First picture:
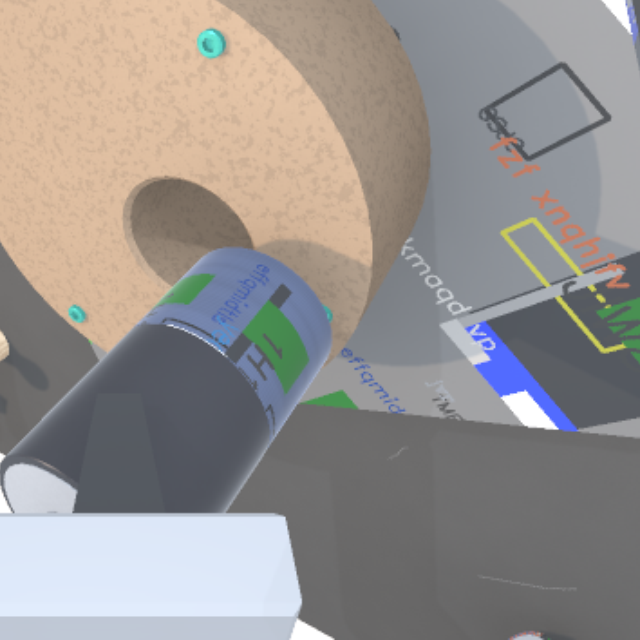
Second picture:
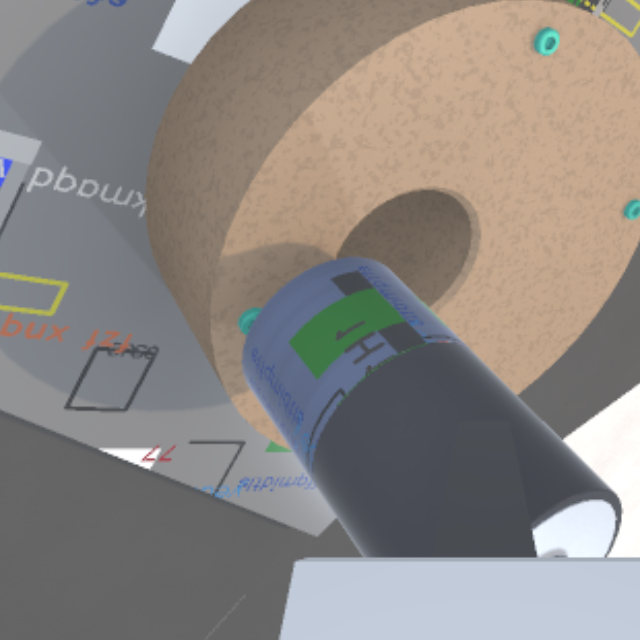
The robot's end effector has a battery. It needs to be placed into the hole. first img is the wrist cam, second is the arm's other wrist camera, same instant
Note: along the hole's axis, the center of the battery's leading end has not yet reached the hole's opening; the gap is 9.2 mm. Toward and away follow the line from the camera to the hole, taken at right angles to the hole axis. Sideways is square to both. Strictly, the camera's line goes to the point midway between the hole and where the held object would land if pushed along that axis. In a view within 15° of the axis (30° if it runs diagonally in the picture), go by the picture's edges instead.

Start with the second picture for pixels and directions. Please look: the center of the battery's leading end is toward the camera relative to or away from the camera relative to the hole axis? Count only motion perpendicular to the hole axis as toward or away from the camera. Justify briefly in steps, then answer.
The second picture: leading end at (326, 332), hole at (407, 264)
The first picture: leading end at (258, 312), hole at (186, 245)
Let g be the gap along the axis, d the offset away from the second picture's camera, and s the offset to the right in the second picture
s ≈ -20.4 mm
In the second picture it looks -1.3 mm out along the axis: 0.74 g + 0.67 d + 0.06 s = -1.3
In the first picture it looks -0.1 mm out along the axis: 0.73 g - 0.41 d + 0.54 s = -0.1
Solving: g = 9.2 mm, d = -10.3 mm
Final answer: toward

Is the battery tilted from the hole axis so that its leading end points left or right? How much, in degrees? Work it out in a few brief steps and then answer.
Leading end at (326, 332)
30 mm back along its center line: (414, 438)
If it were straight, that would be at (408, 442)
The difference has a component of 7.2 px right
At about 6.38 px/mm, that's 7.2 / 6.38 = 1.1 mm
Its back end leans asin(1.1 / 30) = 2° that way, so its leading end points left
Final answer: left, 2 degrees
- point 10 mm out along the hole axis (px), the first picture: (164, 269)
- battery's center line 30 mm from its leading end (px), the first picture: (180, 407)
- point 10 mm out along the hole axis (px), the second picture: (433, 291)
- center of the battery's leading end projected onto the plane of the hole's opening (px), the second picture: (305, 304)
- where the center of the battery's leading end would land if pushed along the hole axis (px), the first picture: (276, 288)
